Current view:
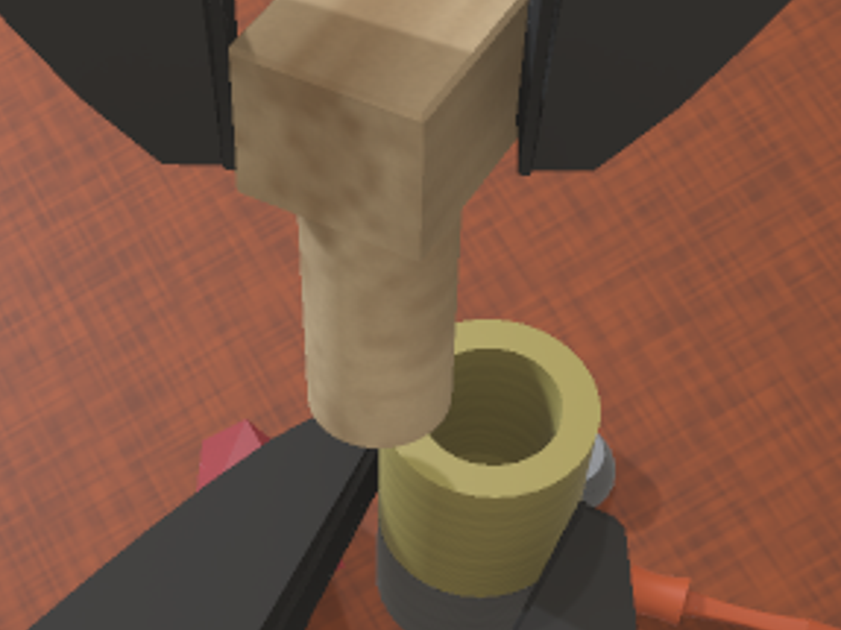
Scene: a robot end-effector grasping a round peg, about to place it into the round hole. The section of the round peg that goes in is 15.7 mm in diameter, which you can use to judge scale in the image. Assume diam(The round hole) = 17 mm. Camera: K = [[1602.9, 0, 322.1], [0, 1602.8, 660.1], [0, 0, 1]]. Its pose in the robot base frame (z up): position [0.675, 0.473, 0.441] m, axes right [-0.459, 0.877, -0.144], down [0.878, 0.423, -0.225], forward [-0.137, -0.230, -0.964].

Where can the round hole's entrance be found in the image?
(490, 405)

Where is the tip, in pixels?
(379, 397)

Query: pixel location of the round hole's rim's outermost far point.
(494, 348)

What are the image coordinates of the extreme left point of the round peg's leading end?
(315, 394)

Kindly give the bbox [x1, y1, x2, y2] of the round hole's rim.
[419, 348, 562, 465]

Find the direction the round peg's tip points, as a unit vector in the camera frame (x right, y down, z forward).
[0.03, 0.54, 0.84]

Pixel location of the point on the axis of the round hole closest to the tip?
(499, 341)

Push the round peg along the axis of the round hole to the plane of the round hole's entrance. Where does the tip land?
(377, 460)

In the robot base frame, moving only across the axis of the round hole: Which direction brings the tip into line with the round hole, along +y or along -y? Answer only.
+y

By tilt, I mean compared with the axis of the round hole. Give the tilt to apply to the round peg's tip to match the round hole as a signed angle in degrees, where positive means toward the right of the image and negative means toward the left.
-2°

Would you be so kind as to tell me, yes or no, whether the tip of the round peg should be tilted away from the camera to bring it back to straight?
Yes

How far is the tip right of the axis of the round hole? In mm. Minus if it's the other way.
-12.6

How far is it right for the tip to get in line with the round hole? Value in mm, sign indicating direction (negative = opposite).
12.6

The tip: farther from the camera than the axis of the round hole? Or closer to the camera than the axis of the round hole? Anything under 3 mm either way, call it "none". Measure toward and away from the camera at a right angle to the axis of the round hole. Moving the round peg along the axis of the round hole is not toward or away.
Closer

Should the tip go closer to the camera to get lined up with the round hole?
No

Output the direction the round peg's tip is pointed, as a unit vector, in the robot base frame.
[0.35, 0.06, -0.93]

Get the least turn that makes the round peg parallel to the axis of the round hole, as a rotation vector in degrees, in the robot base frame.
[-4, 5, -1]

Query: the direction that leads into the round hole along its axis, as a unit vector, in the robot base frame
[0.27, 0.00, -0.96]

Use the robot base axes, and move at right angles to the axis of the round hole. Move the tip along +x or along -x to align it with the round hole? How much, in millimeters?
-x, 12.6 mm
